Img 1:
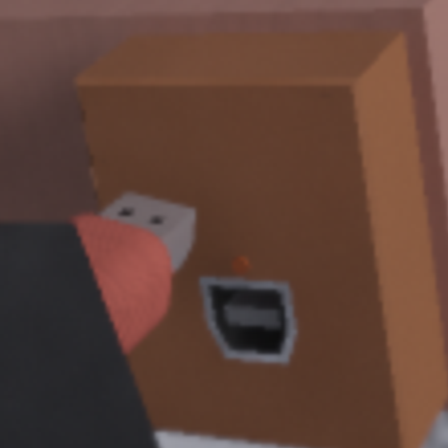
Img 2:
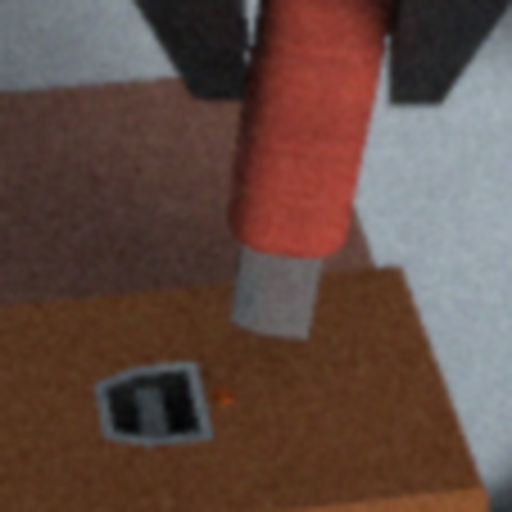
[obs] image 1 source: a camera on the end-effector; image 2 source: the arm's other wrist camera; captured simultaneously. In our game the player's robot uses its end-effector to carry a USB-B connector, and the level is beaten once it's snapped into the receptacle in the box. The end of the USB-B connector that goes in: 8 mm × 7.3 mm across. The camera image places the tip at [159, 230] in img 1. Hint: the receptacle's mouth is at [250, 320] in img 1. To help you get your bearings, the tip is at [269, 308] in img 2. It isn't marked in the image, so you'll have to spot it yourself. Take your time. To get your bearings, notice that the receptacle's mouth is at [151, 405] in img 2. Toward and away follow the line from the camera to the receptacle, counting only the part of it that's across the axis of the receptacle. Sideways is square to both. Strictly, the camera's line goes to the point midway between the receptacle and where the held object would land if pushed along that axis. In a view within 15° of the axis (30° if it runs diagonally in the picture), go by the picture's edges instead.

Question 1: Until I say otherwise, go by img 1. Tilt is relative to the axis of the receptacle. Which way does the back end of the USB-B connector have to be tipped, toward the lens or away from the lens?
Away from the lens
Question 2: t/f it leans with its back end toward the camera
true
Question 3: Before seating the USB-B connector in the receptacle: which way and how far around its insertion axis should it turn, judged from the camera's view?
counterclockwise 12.7°
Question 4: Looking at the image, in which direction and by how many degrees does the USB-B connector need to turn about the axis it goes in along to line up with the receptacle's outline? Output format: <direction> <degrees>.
counterclockwise 12.7
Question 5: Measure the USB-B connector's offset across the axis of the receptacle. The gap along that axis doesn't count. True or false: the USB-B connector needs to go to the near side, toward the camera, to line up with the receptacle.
False
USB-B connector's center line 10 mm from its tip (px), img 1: [122, 262]
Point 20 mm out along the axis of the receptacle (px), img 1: [176, 412]
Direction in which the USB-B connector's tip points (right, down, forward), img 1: [0.47, -0.20, 0.86]
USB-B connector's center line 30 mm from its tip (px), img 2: [315, 55]
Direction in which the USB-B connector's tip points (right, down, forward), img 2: [-0.14, 0.74, 0.66]
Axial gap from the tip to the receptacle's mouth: 4.4 mm
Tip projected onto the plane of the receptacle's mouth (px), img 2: [268, 342]
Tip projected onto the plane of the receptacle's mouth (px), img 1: [175, 214]
